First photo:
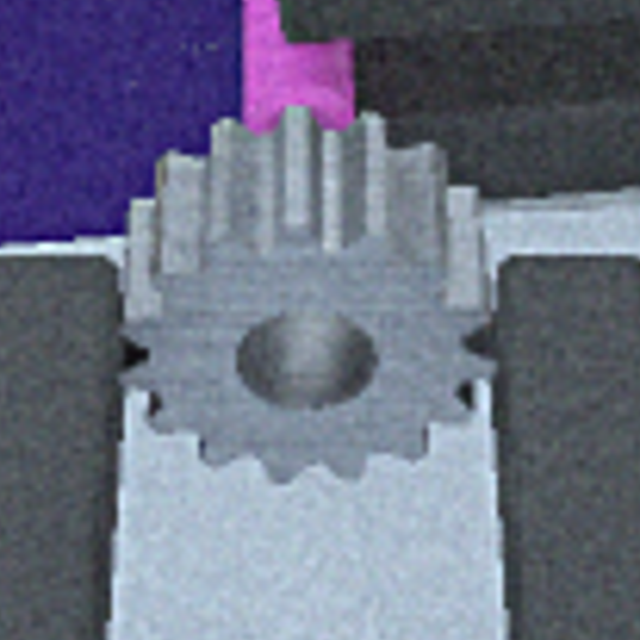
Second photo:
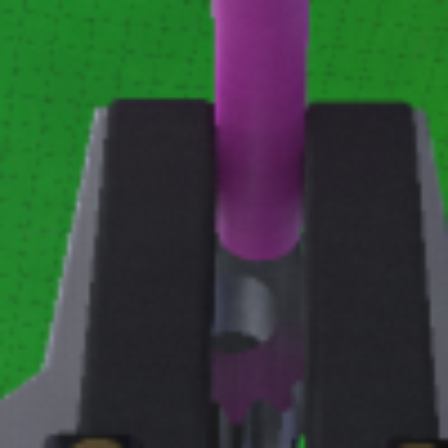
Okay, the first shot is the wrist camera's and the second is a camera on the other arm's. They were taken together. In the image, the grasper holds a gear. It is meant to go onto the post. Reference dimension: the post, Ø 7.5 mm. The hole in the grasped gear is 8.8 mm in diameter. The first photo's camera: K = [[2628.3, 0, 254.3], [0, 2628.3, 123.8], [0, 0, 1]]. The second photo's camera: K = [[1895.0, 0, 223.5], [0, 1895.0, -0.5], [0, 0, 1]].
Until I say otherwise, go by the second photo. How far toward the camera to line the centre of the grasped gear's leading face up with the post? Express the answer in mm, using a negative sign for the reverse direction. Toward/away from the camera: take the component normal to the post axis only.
0.1
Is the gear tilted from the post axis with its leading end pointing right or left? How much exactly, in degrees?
Right, 0.2°
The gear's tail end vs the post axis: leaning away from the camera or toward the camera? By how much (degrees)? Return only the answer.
Away, 1.8°
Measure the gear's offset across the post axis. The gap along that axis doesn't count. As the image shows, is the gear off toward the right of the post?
No
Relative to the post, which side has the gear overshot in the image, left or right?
Left
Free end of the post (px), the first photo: (301, 135)
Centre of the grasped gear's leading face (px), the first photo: (306, 241)
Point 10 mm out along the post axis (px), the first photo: (305, 238)
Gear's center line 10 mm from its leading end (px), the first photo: (306, 355)
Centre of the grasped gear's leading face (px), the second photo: (231, 312)
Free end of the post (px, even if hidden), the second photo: (259, 232)
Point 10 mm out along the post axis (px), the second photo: (258, 296)
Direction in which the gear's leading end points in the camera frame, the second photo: [-0.01, -0.66, -0.75]
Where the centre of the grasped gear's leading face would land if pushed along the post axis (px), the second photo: (231, 232)
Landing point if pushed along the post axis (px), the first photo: (300, 107)
